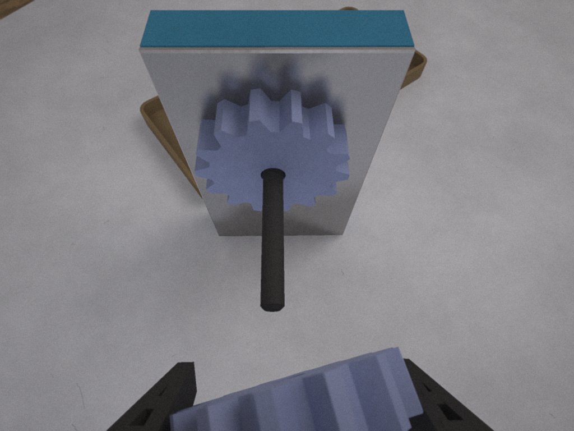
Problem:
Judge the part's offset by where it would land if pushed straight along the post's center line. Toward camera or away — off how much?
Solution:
8.0 mm toward the camera.
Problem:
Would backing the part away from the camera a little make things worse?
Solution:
No
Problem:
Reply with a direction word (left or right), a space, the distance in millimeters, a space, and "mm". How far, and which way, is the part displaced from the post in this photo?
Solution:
right 4.0 mm
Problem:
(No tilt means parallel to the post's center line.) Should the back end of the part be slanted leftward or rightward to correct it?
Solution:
It should be slanted leftward.
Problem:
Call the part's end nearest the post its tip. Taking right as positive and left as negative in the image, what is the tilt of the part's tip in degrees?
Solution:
-14°
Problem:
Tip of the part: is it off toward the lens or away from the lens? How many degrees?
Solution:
Toward the lens, 2°
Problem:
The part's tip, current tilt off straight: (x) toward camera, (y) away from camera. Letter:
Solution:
x
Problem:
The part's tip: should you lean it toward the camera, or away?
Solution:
away
